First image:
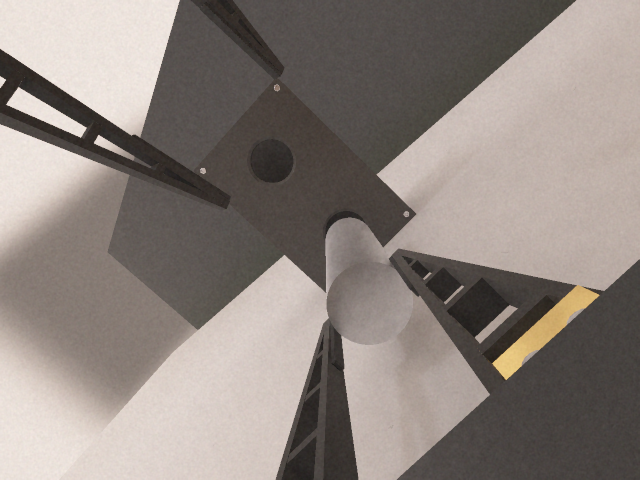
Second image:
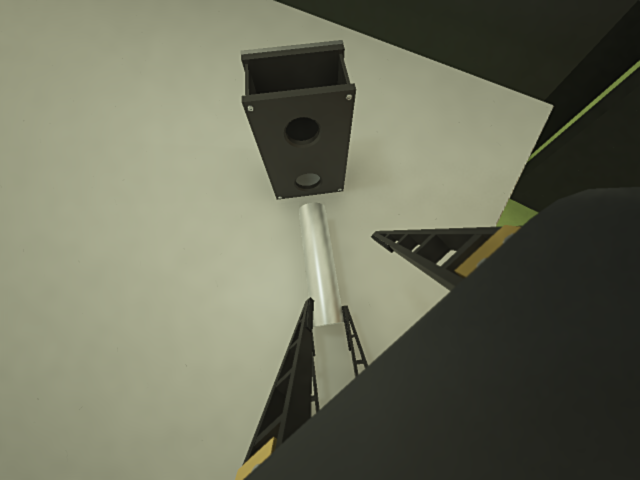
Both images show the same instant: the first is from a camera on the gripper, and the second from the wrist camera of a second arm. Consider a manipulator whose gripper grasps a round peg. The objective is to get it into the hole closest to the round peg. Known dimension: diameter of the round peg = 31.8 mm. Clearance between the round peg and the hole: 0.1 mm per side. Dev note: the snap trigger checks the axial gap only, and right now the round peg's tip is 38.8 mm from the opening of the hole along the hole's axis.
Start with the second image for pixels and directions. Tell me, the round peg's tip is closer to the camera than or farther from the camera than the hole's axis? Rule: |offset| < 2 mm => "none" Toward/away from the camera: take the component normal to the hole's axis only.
none
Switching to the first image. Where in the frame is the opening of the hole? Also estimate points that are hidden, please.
(346, 232)
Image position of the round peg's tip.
(349, 241)
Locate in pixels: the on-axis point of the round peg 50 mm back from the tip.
(354, 257)
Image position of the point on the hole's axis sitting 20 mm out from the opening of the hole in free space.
(347, 236)
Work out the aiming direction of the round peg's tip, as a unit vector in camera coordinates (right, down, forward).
[0.00, -0.17, 0.99]
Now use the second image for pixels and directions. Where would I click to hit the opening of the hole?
(308, 182)
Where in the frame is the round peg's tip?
(312, 209)
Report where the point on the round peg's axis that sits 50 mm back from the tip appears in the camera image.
(317, 249)
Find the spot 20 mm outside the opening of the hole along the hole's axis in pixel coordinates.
(310, 196)
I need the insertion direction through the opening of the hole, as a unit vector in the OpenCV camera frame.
[-0.13, -0.92, 0.38]
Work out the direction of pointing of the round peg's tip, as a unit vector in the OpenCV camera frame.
[-0.13, -0.92, 0.37]
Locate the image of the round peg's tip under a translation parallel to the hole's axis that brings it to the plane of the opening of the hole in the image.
(308, 182)
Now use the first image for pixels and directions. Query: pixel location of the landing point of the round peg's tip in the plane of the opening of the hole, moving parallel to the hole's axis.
(346, 232)
